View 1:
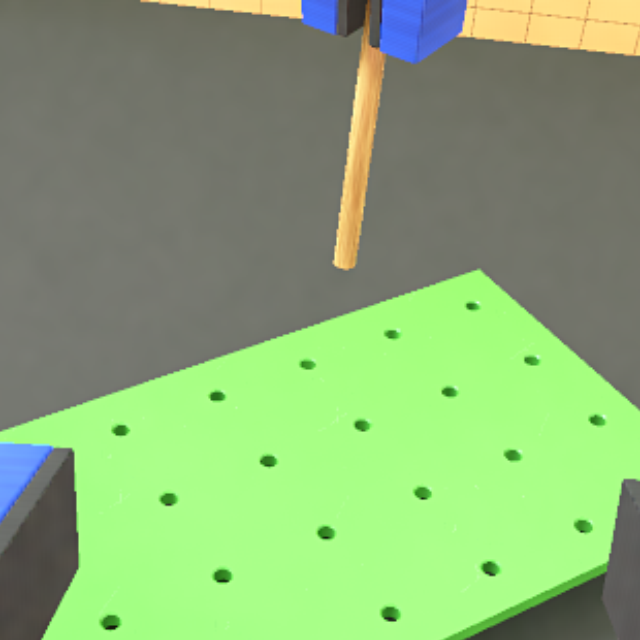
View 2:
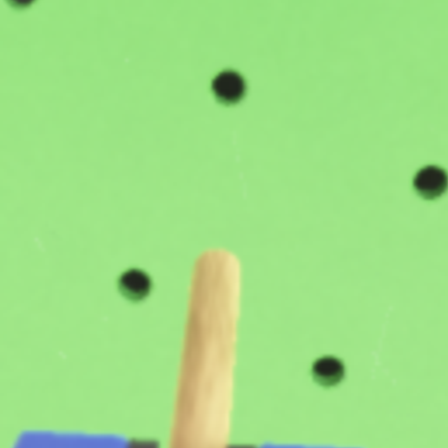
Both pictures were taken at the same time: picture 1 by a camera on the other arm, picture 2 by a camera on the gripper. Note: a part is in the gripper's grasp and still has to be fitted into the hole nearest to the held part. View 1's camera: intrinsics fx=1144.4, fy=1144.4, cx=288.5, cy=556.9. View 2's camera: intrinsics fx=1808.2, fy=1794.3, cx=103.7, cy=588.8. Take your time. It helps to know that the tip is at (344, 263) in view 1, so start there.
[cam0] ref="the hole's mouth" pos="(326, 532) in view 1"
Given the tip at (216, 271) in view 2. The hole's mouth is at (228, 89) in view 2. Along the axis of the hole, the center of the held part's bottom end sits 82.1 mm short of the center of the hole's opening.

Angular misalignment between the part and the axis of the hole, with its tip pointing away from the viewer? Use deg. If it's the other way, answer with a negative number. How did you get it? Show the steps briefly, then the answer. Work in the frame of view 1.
If it were straight, the part would be seen about 56° from end-on
It's seen about 59° from end-on
Its back end leans 59 - 56 = 3° away from the viewer, so its tip points toward the viewer
=> -3

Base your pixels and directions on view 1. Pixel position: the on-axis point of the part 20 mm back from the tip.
(357, 171)

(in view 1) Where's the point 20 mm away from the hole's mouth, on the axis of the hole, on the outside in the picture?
(331, 477)

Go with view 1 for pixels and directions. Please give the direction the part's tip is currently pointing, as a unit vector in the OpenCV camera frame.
[-0.08, 0.69, 0.72]

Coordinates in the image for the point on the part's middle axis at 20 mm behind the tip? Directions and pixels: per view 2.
(206, 361)

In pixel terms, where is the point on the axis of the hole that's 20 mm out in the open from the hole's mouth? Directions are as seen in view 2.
(225, 124)

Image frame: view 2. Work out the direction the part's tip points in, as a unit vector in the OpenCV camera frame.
[0.09, -0.53, 0.85]

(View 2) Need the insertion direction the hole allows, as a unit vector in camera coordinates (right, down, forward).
[0.07, -0.47, 0.88]

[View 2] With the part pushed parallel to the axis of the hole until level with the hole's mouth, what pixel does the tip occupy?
(228, 80)

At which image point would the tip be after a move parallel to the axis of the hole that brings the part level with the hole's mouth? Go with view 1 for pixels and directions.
(324, 534)
